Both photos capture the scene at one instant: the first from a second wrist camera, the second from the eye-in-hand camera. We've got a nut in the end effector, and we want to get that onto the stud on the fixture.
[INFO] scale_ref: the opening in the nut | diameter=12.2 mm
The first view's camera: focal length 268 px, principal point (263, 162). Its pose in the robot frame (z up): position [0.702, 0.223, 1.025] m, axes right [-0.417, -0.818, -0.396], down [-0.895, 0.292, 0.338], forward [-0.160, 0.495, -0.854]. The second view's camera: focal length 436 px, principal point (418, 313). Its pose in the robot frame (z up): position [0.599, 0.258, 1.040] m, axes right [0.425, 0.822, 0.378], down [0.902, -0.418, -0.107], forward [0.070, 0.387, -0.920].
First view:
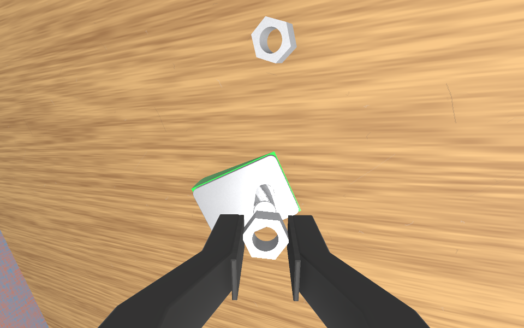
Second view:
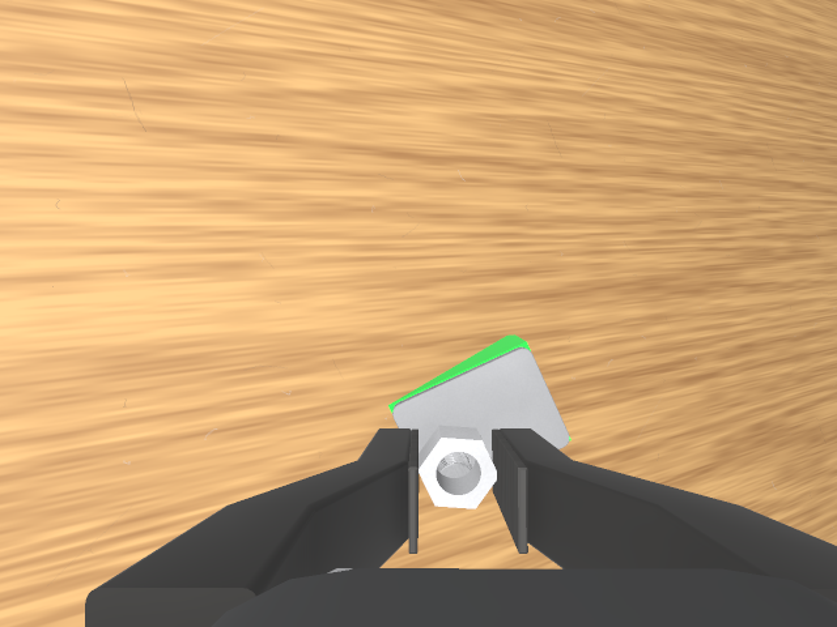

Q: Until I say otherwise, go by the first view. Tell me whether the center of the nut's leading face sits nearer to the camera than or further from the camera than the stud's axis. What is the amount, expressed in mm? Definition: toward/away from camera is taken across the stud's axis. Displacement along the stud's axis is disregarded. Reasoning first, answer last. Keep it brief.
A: The first view: leading end at (266, 229), stud at (264, 212)
The second view: leading end at (454, 458), stud at (456, 482)
Let g be the gap along the axis, d the offset away from the first view's camera, and s the offset to the right in the first view
s ≈ 0.8 mm
In the first view it looks 8.6 mm out along the axis: 0.36 g + 0.93 d - 0.01 s = 8.6
In the second view it looks -6.5 mm out along the axis: 0.44 g - 0.88 d - 0.16 s = -6.5
Solving: g = 2.3 mm, d = 8.4 mm
Final answer: further, 8.4 mm

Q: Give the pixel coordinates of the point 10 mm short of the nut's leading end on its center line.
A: (265, 239)

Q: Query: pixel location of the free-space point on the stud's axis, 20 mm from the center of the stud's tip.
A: (264, 229)

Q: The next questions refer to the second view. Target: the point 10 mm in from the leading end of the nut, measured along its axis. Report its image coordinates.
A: (458, 473)

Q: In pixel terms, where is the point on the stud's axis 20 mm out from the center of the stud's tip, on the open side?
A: (462, 518)

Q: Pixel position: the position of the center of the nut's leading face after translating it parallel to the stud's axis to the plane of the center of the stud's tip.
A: (454, 455)

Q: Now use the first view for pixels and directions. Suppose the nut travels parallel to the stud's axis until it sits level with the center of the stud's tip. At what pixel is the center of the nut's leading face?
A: (266, 227)

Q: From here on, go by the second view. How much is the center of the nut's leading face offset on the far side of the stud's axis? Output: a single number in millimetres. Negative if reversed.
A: -8.3

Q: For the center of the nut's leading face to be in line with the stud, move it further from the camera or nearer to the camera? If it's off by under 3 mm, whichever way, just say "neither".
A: further
